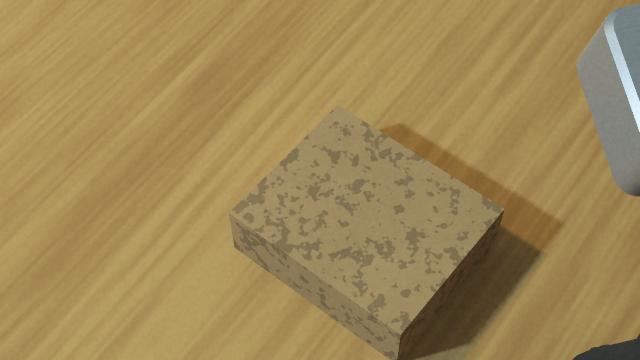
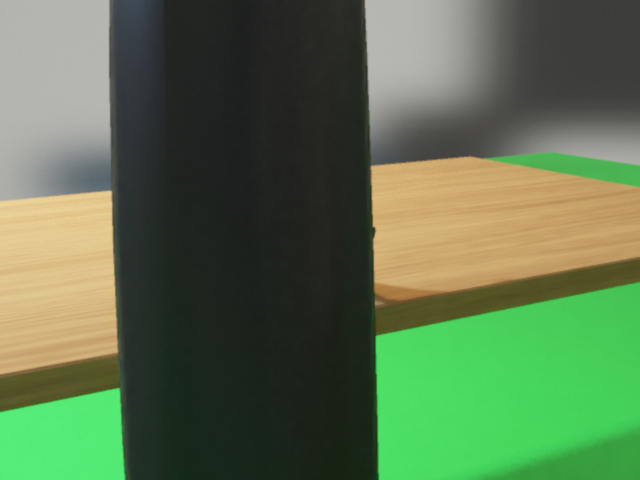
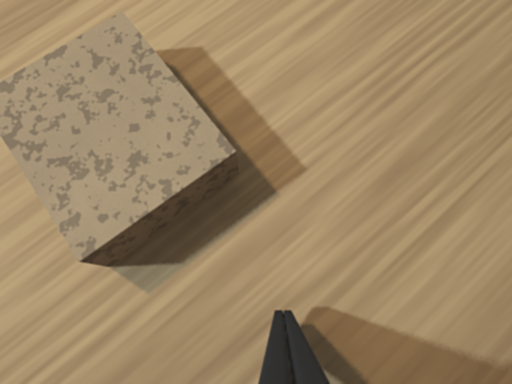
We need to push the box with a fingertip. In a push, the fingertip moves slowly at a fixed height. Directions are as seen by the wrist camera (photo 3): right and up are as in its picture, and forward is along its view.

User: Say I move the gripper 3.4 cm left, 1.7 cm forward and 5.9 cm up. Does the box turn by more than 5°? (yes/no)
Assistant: yes

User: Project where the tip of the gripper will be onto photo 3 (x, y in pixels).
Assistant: (194, 165)

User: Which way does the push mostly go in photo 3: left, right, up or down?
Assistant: up

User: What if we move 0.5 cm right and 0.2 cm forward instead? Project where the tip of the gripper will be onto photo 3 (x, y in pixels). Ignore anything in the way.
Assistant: (296, 326)
